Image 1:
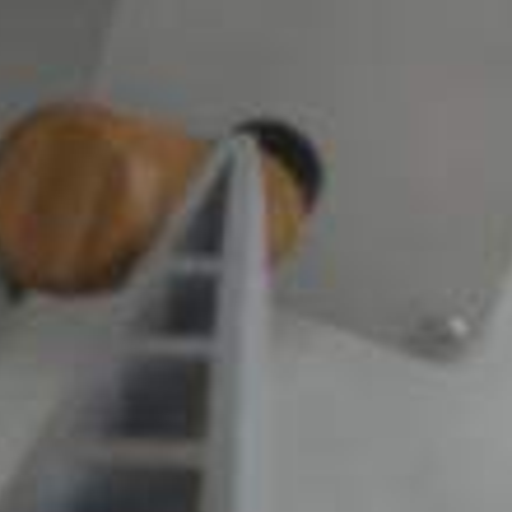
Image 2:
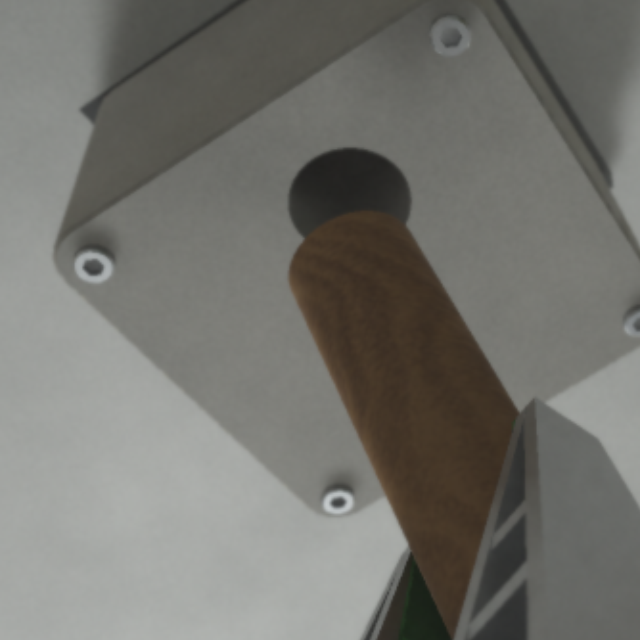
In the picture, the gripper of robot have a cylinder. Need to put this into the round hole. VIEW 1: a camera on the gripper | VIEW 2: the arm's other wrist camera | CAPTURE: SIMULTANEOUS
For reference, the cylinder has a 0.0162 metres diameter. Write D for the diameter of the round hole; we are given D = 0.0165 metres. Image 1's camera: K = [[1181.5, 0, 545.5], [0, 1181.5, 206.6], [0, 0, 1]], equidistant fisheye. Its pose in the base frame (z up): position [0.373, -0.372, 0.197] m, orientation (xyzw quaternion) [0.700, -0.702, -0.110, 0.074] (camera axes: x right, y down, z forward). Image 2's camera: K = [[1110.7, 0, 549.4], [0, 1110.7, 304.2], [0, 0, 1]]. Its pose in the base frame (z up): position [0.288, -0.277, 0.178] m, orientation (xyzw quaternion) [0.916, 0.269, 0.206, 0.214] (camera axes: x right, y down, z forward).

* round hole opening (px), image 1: (266, 175)
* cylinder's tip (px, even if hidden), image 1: (244, 213)
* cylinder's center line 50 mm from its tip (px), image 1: (104, 203)
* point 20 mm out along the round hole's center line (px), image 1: (233, 217)
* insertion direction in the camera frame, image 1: [-0.02, -0.28, 0.96]
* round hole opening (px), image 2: (350, 203)
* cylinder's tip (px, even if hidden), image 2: (348, 256)
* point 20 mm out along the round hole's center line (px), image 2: (359, 280)
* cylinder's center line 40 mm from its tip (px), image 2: (476, 497)
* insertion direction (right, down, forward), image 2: [-0.20, -0.54, 0.82]
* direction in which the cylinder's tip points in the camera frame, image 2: [-0.44, -0.63, 0.64]
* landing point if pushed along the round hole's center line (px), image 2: (343, 200)
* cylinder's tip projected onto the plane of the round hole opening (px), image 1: (268, 183)
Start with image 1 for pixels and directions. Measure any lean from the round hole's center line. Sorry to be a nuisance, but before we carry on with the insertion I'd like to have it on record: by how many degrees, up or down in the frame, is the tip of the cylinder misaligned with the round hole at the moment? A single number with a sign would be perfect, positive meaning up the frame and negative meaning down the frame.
-18°
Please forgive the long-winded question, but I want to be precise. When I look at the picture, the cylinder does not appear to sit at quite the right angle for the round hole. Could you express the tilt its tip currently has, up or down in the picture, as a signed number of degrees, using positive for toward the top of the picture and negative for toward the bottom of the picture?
-18°
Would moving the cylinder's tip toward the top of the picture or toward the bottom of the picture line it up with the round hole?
up
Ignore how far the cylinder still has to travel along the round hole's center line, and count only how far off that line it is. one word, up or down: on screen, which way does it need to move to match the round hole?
up
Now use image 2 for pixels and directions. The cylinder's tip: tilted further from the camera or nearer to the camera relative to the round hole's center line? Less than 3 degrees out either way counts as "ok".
nearer
